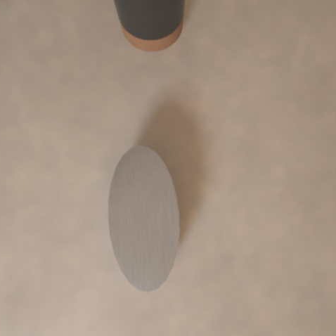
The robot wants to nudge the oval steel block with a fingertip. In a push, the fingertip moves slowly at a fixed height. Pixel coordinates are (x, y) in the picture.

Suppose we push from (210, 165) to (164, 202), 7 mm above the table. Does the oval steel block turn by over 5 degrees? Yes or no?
No
